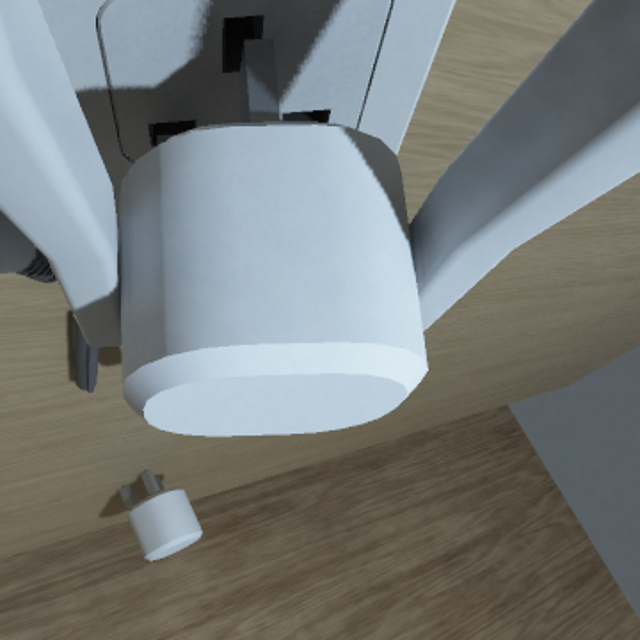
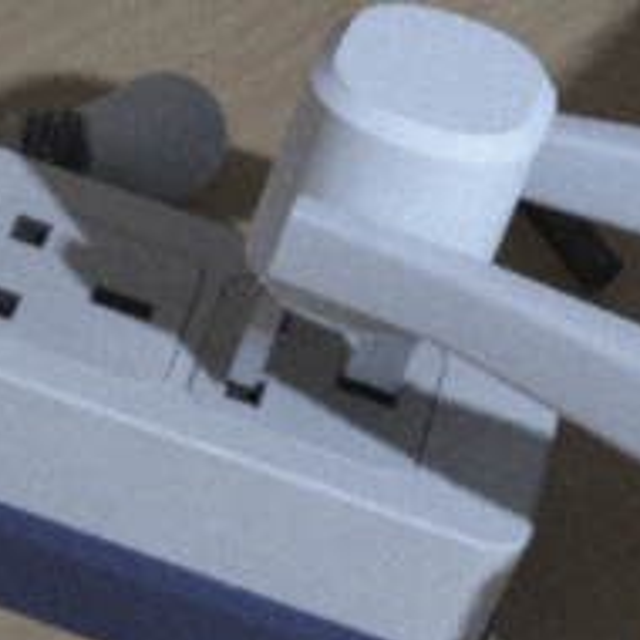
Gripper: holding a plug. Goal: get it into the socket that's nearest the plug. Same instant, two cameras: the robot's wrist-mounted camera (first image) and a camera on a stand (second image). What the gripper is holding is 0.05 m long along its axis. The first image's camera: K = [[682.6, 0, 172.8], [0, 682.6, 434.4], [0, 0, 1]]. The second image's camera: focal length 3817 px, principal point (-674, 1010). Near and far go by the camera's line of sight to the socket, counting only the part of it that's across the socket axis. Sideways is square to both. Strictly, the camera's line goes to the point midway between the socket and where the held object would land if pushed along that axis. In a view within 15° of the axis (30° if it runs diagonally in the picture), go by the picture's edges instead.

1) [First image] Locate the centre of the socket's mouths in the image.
(240, 85)
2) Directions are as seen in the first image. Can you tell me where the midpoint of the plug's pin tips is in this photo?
(248, 97)
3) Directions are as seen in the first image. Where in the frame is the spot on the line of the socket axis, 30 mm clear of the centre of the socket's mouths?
(255, 258)
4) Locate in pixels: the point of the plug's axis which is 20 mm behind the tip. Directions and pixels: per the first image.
(257, 213)
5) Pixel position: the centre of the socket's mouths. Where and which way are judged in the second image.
(319, 372)
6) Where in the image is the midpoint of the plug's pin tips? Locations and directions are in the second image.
(323, 363)
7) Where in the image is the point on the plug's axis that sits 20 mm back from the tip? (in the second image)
(368, 249)
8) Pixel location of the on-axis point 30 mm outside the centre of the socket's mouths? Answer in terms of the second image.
(392, 203)
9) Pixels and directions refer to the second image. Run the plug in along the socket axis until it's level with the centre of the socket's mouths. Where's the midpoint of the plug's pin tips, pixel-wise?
(317, 376)
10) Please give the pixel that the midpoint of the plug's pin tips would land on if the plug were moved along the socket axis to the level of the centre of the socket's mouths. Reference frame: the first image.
(247, 84)
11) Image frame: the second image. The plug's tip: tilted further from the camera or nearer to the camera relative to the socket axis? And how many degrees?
1° nearer
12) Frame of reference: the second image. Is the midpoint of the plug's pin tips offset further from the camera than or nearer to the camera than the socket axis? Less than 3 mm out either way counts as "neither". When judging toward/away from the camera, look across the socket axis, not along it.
neither
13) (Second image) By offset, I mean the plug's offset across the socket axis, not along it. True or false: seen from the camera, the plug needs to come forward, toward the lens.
False
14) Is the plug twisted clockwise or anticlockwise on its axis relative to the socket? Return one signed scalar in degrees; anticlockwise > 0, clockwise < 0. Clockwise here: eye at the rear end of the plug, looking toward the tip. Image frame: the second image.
-4
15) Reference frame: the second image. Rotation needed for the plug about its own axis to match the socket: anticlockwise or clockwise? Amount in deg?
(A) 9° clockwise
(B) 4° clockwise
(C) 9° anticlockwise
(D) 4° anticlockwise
D
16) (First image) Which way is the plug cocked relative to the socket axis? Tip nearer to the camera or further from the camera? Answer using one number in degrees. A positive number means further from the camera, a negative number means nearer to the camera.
-1
